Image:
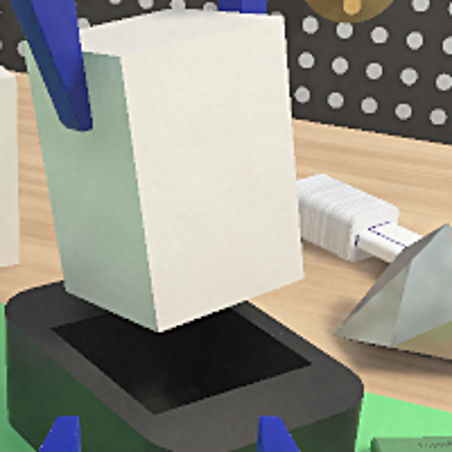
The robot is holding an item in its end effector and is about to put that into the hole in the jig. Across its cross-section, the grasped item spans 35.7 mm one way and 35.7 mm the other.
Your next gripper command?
Swing the item's upper end 10° to the right and 6° nearer to the camera, pivoting on its bottom. Shift the item 13.5 mm nearer to the camera. Then guide it straight in.
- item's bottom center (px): [182, 284]
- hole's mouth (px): [179, 346]
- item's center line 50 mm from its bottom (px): [150, 35]
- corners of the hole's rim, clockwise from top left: [49, 328], [201, 288], [313, 364], [153, 415]
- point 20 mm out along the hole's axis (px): [185, 254]
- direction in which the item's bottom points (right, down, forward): [0.12, 0.88, 0.46]
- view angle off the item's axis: 70°
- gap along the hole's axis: 6.9 mm
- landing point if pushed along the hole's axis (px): [180, 314]
